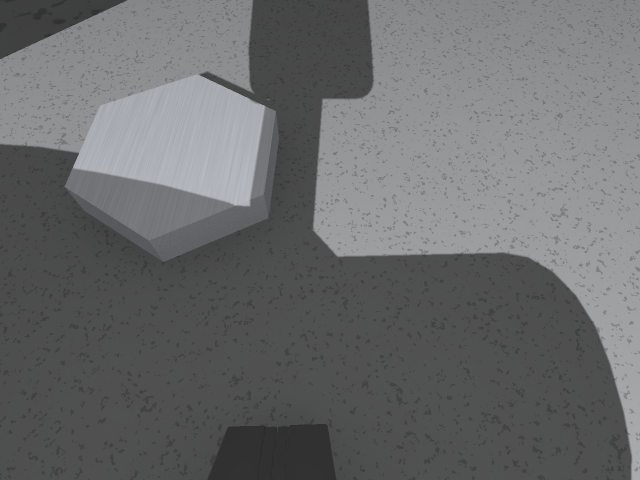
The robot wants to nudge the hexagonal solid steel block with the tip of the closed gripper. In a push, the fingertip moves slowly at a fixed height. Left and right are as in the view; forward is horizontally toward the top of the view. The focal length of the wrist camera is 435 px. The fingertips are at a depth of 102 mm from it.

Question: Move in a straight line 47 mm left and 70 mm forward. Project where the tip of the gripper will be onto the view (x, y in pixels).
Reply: (141, 199)

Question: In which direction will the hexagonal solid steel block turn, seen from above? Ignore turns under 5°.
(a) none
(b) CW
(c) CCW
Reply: b
